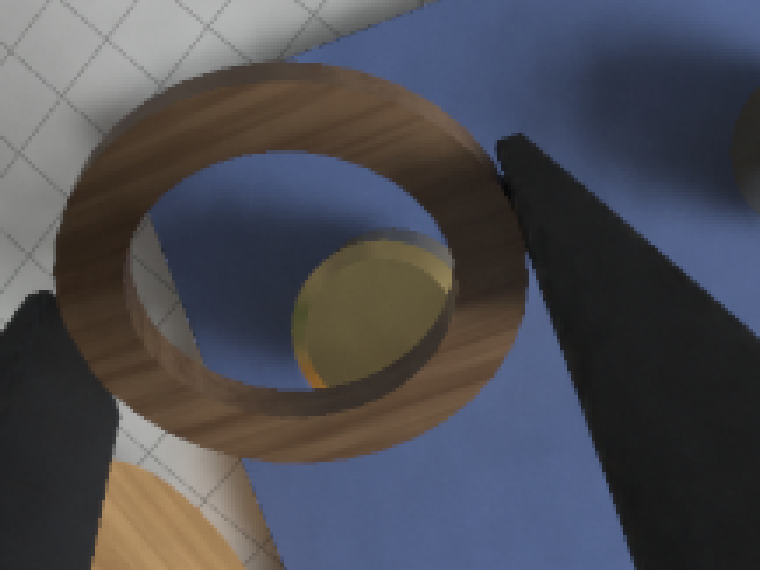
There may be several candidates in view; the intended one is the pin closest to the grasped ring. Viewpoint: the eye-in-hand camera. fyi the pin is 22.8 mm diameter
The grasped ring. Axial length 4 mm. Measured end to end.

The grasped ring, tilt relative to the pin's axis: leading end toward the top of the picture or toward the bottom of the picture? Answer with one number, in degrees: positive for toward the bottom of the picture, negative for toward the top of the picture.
-29
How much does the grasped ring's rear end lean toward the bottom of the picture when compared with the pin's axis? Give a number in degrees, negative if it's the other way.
29
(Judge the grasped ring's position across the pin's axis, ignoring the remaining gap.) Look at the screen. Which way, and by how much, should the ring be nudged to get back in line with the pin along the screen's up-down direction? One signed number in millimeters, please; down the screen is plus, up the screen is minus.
+11 mm
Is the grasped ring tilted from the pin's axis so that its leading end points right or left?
Left
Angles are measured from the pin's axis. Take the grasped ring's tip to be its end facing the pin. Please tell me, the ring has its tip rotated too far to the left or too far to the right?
Too far to the left.
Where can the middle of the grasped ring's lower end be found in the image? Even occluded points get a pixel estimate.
[291, 269]
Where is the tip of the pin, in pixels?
[382, 334]
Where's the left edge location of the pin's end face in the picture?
[305, 333]
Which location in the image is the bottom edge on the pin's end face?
[381, 409]
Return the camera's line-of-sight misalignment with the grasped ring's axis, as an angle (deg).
36°
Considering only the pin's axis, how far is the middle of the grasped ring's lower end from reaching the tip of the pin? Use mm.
Unclear from nearly end-on: about 13 to 28 mm. A look from the side would help.
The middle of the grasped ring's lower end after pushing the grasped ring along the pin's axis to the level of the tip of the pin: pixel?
[324, 245]
